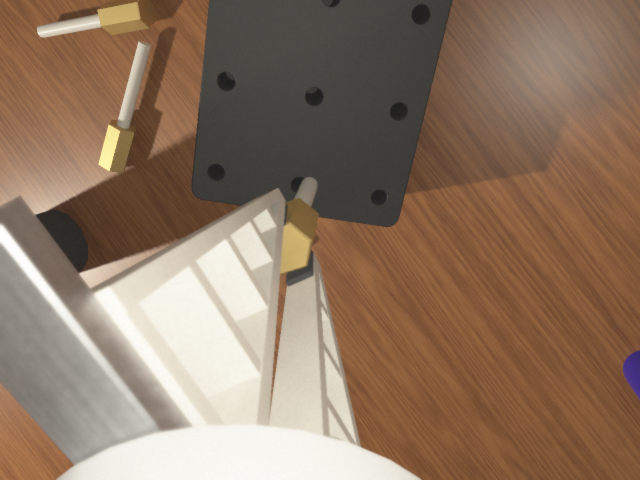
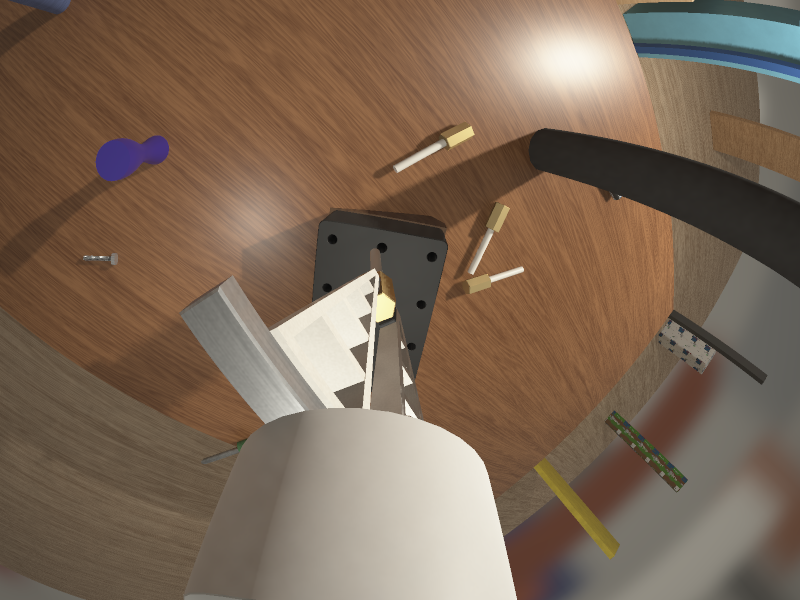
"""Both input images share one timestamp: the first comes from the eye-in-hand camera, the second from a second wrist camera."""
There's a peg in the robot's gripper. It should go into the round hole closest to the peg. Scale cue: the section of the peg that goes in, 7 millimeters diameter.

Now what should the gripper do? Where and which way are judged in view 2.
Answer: Swing the peg's back end 8° left, pivoting on its leading end. Shift the peg 3.4 mm right and 3.2 mm toward the camera. Then slide it straight in.

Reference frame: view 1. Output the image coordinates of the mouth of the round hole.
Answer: (299,185)

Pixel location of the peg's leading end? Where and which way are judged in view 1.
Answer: (309,185)

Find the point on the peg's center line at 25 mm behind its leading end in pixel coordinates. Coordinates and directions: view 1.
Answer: (303,201)

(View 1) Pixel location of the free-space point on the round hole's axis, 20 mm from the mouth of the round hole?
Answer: (300,199)

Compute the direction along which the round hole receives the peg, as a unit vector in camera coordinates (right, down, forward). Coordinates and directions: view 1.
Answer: [-0.06, -0.38, 0.92]

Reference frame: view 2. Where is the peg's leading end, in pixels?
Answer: (375,253)

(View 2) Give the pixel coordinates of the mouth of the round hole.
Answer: (381,247)

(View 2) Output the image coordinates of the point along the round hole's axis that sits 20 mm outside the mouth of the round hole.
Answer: (379,256)

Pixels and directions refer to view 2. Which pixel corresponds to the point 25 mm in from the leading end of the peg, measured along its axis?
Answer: (376,267)

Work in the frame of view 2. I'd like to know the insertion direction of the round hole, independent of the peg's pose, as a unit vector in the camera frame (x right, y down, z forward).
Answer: [0.04, -0.43, 0.90]

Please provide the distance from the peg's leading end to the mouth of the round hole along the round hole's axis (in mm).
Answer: 6.6

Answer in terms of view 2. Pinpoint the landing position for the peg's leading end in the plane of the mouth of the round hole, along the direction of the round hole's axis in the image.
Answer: (375,250)

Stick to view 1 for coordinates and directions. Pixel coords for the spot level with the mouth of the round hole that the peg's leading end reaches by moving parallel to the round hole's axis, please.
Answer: (308,180)
